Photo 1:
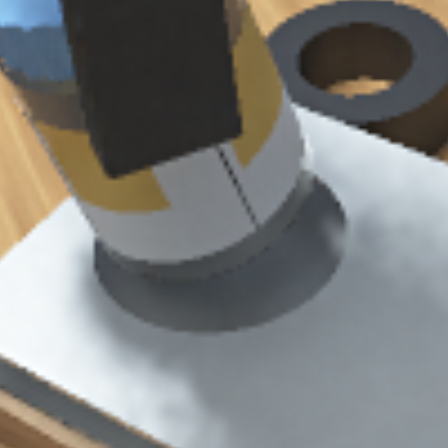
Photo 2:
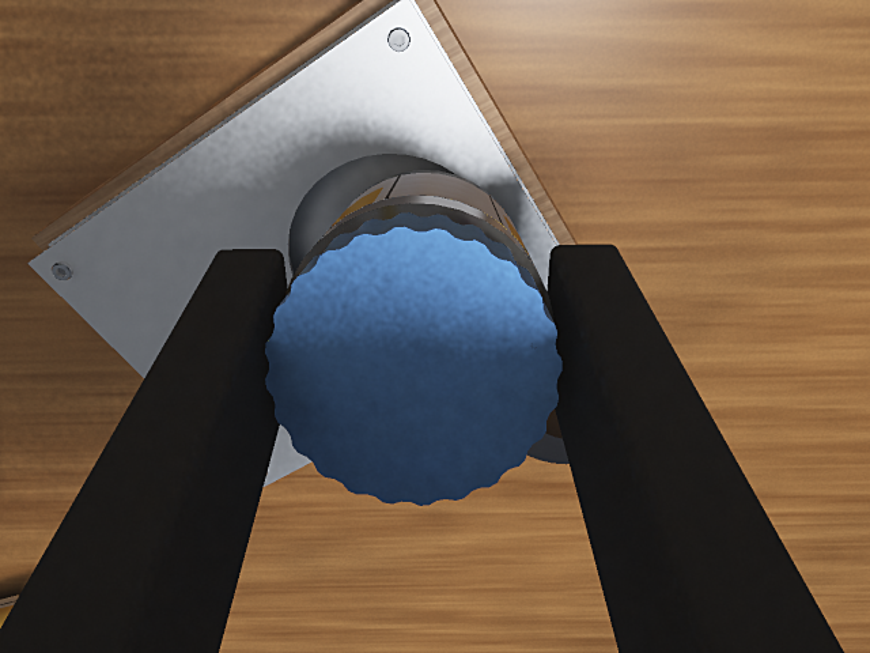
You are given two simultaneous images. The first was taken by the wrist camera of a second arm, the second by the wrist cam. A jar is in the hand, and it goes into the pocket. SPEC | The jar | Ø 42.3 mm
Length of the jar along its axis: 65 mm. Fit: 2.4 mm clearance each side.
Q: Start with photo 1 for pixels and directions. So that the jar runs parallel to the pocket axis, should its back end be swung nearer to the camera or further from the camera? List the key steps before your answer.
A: Leading end at [206, 196]
10 mm back along its center line: [188, 161]
If it were straight, that would be at [199, 155]
The difference has a component of 2.9 px nearer to the camera
At about 3.61 px/mm, that's 2.9 / 3.61 = 0.8 mm
Its back end leans asin(0.8 / 10) = 5° that way, so its leading end points further from the camera
So: further
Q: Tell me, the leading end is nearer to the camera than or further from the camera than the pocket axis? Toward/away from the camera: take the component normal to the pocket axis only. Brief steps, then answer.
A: Photo 1: leading end at [206, 196], pocket at [219, 239]
Photo 2: leading end at [425, 266], pocket at [392, 256]
Let g be the gap along the axis, d the offset away from photo 1's camera, and s the offset to the right in photo 1
s ≈ -1.2 mm
In photo 1 it looks 8.2 mm out along the axis: 0.73 g + 0.69 d = 8.2
In photo 2 it looks 7.3 mm across the axis (right is positive): 0.99 d - 0.13 s = 7.3
Solving: g = 4.4 mm, d = 7.2 mm
So: further
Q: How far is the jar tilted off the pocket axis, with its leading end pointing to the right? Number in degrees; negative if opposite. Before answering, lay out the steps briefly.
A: Leading end at [206, 196]
10 mm back along its center line: [188, 161]
If it were straight, that would be at [199, 155]
The difference has a component of 11.5 px to the left
At about 5.55 px/mm, that's 11.5 / 5.55 = 2.1 mm
Its back end leans asin(2.1 / 10) = 12° that way, so its leading end points to the right
So: 12
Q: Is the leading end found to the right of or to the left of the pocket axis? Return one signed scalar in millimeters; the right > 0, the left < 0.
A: -1.2
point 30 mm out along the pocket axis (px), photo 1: [198, 113]
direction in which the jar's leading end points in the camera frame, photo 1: [0.29, 0.65, 0.70]
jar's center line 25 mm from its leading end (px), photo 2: [422, 296]
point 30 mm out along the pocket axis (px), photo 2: [387, 323]
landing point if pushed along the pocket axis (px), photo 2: [425, 258]
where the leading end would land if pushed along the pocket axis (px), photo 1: [209, 213]
